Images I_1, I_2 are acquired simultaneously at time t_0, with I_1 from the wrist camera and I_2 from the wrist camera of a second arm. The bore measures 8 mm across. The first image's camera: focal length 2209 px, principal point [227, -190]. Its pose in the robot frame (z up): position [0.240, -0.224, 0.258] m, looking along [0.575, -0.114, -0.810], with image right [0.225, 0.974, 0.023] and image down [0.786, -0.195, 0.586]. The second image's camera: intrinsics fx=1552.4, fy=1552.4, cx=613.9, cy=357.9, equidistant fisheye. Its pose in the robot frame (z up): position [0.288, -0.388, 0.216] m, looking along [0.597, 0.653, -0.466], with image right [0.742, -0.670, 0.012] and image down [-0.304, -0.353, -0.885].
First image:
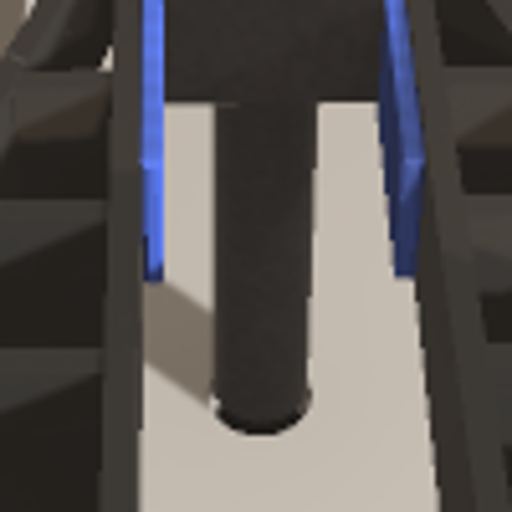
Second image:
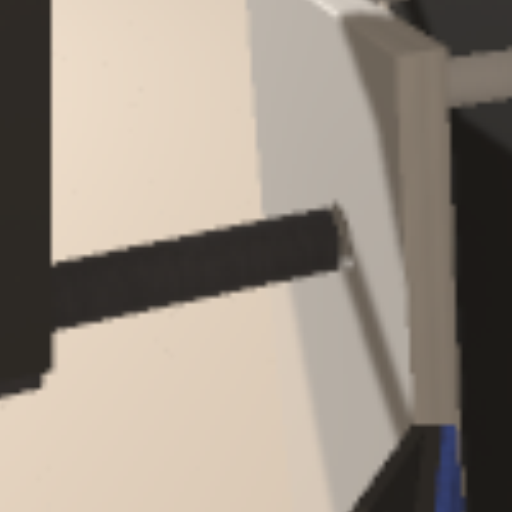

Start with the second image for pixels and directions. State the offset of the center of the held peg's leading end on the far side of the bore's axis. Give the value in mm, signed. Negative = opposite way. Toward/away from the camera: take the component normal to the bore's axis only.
0.0
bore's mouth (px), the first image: [259, 394]
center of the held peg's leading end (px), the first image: [259, 383]
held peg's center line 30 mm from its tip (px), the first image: [266, 95]
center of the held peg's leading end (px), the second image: [330, 239]
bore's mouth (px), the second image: [340, 237]
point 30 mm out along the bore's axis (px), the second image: [82, 290]
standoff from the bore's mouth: 1.2 mm
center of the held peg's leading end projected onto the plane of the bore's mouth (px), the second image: [340, 237]
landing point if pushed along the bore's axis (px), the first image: [259, 394]
